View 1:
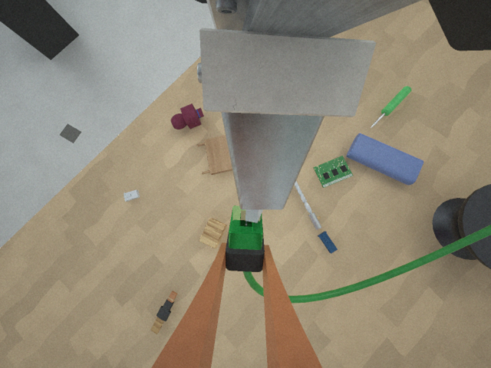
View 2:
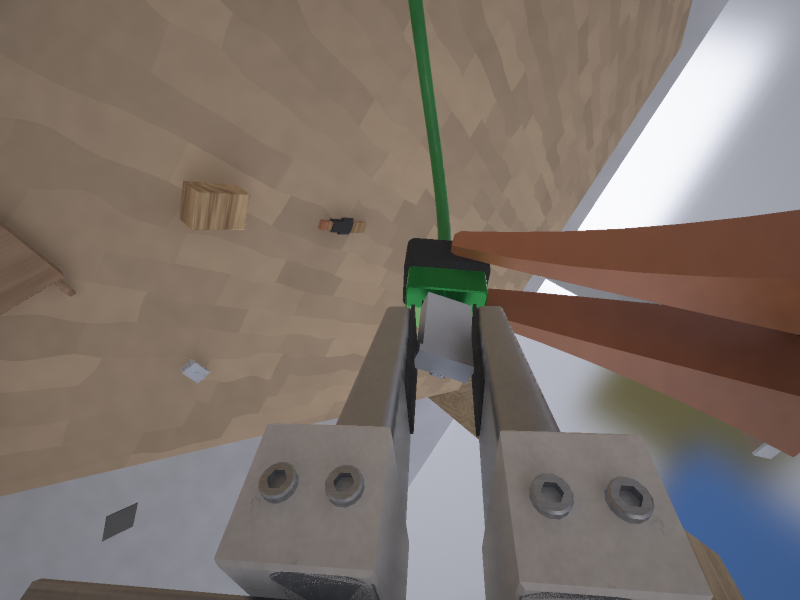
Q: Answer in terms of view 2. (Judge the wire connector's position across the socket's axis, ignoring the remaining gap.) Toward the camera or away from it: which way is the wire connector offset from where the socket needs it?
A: Toward
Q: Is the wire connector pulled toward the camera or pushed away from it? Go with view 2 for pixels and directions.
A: pulled
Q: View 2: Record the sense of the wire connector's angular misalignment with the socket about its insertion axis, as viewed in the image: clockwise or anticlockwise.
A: clockwise
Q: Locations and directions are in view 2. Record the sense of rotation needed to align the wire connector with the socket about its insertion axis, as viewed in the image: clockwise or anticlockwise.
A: anticlockwise
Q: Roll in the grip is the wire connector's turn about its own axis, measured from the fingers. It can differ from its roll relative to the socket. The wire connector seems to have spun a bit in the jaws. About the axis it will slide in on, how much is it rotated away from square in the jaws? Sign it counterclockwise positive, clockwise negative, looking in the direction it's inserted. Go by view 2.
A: -22°
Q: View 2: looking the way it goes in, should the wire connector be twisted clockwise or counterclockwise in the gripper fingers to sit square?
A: counterclockwise
